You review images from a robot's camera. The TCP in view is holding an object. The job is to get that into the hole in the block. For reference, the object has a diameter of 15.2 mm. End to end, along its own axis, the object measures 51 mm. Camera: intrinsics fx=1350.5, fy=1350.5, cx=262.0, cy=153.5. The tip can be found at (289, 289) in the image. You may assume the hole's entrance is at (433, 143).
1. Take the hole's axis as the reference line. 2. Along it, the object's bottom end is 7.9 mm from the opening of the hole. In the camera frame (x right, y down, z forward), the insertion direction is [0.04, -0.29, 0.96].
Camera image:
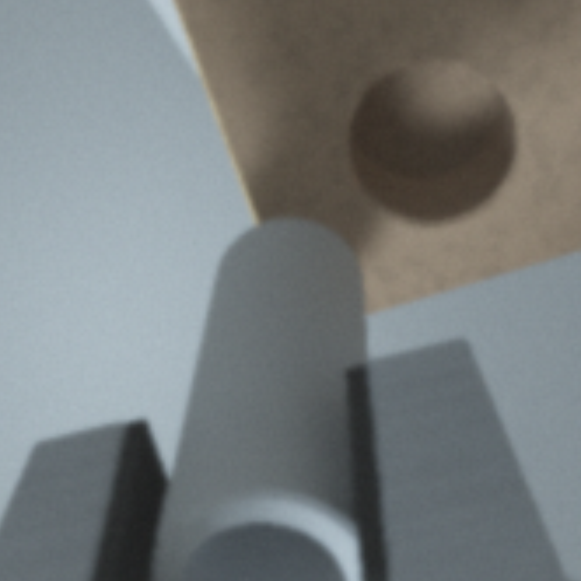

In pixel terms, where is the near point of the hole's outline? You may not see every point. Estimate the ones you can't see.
(427, 61)

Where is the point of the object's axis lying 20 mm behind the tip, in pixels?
(282, 378)

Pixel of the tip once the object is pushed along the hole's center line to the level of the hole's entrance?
(290, 260)

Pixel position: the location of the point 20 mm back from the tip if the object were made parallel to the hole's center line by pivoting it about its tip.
(284, 378)

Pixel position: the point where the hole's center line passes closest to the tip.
(439, 166)

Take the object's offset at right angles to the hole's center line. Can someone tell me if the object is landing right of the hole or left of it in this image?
It's landing left of it.

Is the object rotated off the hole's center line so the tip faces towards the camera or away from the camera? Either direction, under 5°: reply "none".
none

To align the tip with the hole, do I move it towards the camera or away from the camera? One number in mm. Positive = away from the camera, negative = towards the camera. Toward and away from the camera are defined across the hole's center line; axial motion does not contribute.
-12

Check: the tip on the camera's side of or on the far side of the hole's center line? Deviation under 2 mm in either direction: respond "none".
far side

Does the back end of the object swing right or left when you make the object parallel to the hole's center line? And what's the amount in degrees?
1° right

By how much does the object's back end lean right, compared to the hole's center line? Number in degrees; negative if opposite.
-1
